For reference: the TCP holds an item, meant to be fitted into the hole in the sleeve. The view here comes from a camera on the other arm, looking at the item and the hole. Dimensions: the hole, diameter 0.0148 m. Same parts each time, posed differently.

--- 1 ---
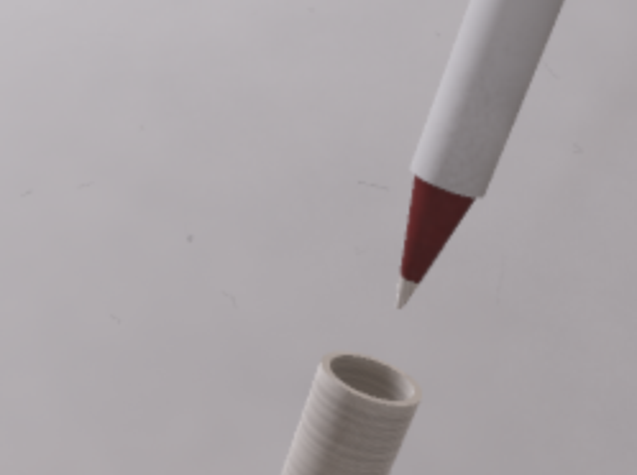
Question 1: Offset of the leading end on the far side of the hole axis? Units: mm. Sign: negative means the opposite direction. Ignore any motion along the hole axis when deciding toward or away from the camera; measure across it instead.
0.0
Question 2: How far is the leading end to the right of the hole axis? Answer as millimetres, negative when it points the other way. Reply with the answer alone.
0.0
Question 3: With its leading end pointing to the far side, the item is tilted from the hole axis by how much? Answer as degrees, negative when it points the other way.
0
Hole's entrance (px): x=372, y=377
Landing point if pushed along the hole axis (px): x=372, y=377

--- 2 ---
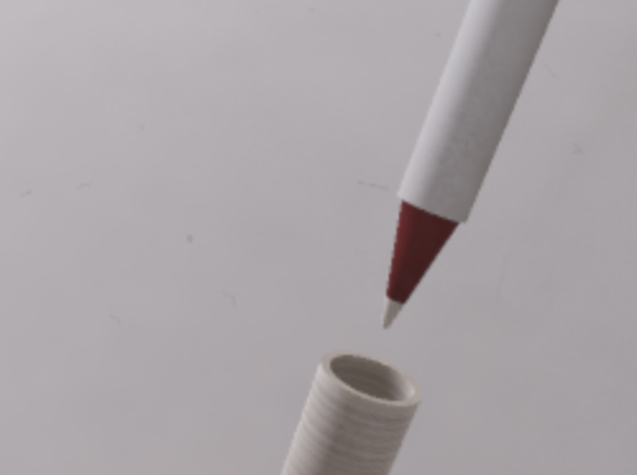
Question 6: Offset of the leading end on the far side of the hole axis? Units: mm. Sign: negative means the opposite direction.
5.6
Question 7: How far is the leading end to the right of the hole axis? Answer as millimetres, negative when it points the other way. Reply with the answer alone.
-1.0
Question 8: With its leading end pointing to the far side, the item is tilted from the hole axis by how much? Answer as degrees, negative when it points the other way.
-6
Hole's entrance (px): x=372, y=377
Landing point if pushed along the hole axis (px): x=370, y=363

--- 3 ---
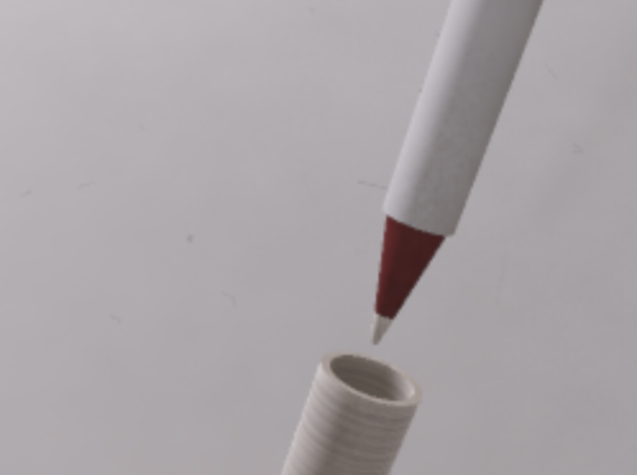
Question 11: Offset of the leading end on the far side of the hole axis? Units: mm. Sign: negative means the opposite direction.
0.1
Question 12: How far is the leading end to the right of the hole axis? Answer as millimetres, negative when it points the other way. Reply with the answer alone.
-1.6
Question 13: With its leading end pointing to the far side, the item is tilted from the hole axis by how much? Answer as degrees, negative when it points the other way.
-3
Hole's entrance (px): x=372, y=377
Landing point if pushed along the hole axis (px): x=362, y=373

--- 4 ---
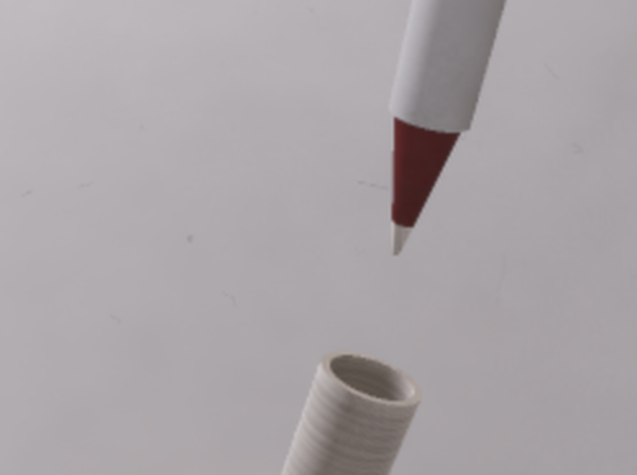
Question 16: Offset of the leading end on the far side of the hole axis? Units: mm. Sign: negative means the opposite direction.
-1.5
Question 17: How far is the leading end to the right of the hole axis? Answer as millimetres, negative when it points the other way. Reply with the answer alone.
-3.5
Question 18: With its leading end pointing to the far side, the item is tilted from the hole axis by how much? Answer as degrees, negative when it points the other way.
7
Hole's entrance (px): x=372, y=377
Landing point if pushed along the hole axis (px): x=351, y=373

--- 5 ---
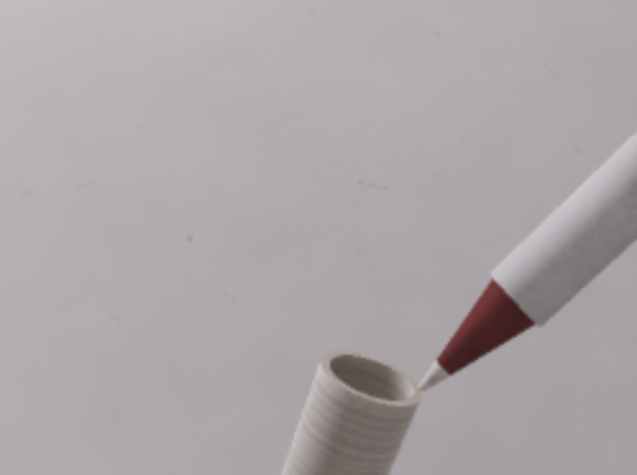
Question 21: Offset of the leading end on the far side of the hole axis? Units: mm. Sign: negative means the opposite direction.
-0.2
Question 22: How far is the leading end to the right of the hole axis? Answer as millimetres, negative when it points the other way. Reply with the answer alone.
8.2
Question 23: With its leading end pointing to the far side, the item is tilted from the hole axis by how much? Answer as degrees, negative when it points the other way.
-12
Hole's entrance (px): x=372, y=377
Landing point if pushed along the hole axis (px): x=417, y=396

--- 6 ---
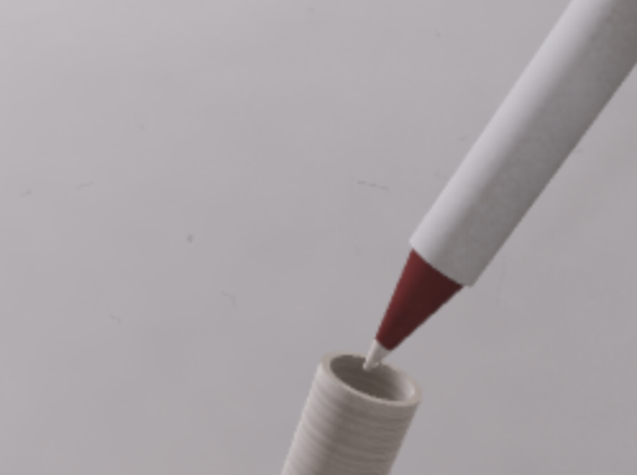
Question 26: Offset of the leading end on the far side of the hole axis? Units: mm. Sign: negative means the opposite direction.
-4.7
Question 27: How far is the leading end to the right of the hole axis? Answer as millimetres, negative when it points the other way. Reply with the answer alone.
-1.4
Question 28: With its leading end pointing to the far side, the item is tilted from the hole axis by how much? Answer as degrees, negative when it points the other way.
-3
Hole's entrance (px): x=372, y=377
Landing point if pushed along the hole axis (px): x=360, y=385

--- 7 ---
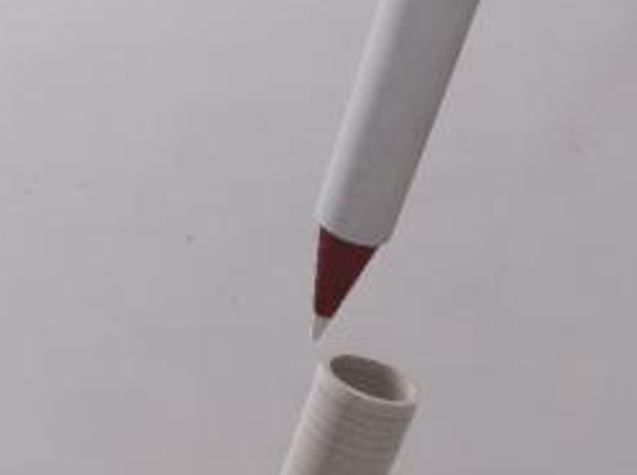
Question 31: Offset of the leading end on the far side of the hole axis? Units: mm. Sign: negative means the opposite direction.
-2.7
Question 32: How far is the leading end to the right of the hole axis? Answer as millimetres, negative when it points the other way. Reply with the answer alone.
-11.0
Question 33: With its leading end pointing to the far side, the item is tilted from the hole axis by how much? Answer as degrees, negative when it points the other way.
10
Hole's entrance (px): x=372, y=377
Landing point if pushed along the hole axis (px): x=306, y=360

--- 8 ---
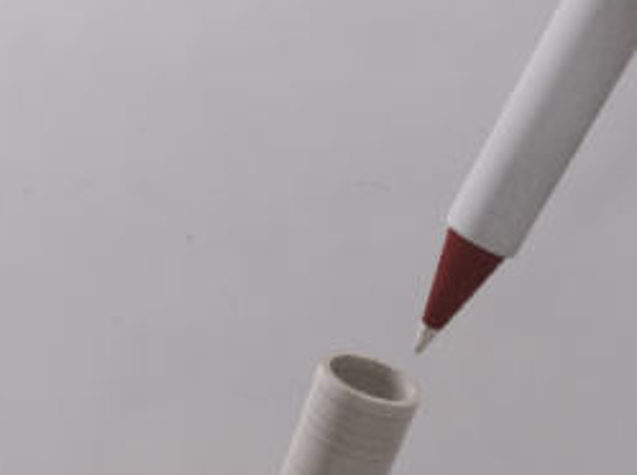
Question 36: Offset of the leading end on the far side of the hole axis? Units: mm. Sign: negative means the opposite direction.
-2.0
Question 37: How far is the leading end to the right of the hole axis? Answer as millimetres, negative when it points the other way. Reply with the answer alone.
5.2
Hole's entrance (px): x=372, y=377
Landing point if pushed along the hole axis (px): x=399, y=393
